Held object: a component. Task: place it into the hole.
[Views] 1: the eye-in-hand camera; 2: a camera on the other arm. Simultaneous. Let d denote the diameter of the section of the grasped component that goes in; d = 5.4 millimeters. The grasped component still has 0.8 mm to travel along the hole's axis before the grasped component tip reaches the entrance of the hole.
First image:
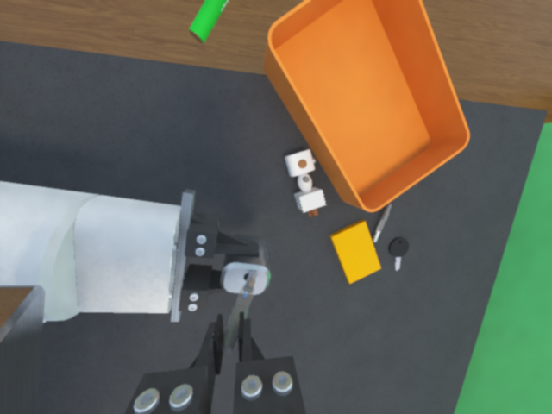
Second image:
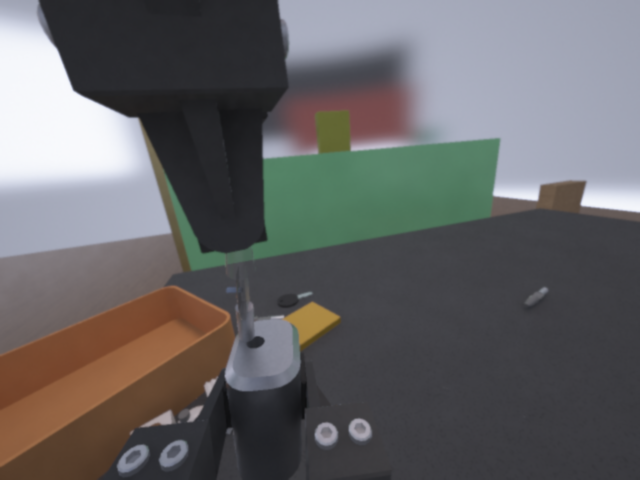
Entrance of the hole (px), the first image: (248, 277)
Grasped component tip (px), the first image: (253, 274)
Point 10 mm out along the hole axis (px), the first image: (248, 288)
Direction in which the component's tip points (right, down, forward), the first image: [0.13, -0.31, 0.94]
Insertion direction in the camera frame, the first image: [-0.13, -0.31, 0.94]
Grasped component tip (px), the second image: (247, 335)
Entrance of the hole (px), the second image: (255, 342)
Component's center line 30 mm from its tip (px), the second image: (240, 267)
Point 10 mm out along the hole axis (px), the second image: (253, 317)
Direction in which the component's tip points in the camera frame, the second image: [-0.10, 0.85, 0.51]
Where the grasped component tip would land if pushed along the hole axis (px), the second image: (247, 337)
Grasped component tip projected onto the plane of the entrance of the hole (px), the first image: (253, 273)
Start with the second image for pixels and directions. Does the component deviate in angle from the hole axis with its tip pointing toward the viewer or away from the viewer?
Away
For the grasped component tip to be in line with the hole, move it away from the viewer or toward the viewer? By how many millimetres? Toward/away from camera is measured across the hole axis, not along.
Toward, 3.3 mm
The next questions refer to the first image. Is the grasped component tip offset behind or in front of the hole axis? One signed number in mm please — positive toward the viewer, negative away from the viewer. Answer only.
2.6
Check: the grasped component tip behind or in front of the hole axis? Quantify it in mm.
In front, 2.6 mm
